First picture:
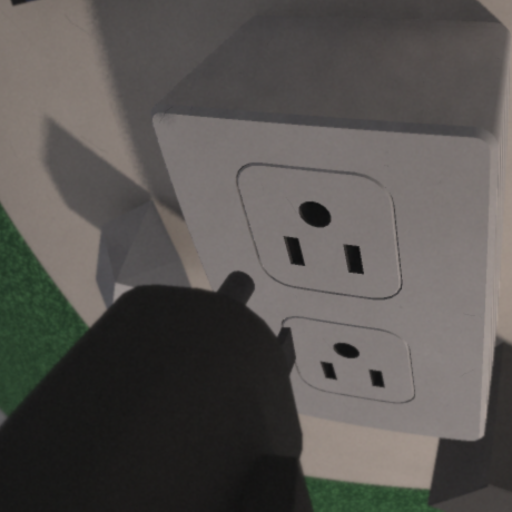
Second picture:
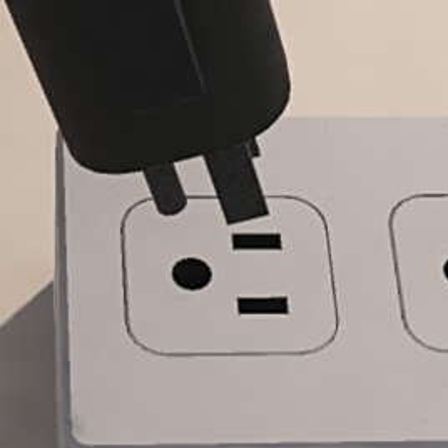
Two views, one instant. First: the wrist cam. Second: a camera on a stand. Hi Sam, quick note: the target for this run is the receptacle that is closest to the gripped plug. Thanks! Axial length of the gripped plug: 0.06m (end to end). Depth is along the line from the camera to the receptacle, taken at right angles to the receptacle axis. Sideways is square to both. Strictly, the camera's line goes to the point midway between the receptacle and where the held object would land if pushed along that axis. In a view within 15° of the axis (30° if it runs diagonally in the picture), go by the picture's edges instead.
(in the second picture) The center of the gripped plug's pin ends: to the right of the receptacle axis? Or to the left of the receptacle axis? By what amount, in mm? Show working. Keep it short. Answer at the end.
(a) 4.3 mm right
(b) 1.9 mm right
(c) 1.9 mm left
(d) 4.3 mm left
Tip at (210, 197), receptacle at (228, 273)
Gap along the axis ≈ 24.8 mm
Pushed straight in, it lands at (198, 292)
Its miss has a component of 26.5 px left
Scale that way ≈ 6.23 px/mm
Offset = 26.5 / 6.23 = 4.3 mm
Answer: d

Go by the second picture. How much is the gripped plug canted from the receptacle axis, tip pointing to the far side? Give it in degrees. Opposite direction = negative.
-5

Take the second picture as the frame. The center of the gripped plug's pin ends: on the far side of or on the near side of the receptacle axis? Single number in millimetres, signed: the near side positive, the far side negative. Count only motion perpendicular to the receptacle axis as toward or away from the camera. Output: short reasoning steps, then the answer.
The second picture: tip at (210, 197), receptacle at (228, 273)
The first picture: tip at (247, 313), receptacle at (319, 237)
Let g be the gap along the axis, d the offset away from the second picture's camera, and s the offset to the right in the second picture
s ≈ -4.3 mm
In the second picture it looks 10.9 mm out along the axis: 0.59 g + 0.81 d + 0.01 s = 10.9
In the first picture it looks 16.7 mm out along the axis: 0.75 g - 0.18 d + 0.64 s = 16.7
Solving: g = 24.8 mm, d = -4.6 mm
Answer: 4.6

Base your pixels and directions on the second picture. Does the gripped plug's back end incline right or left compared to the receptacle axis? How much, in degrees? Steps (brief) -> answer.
Tip at (210, 197)
10 mm back along its center line: (193, 149)
If it were straight, that would be at (216, 154)
The difference has a component of 23.2 px left
At about 6.92 px/mm, that's 23.2 / 6.92 = 3.4 mm
Its back end leans asin(3.4 / 10) = 20° that way, so its tip points right
Answer: Left, 20°
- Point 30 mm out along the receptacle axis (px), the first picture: (264, 360)
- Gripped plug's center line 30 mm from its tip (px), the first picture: (178, 439)
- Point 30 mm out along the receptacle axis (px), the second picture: (245, 155)
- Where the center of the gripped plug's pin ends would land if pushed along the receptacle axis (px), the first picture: (297, 215)

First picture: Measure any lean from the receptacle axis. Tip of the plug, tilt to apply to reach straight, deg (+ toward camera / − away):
20°

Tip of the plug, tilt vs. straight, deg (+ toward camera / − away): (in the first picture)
-20°
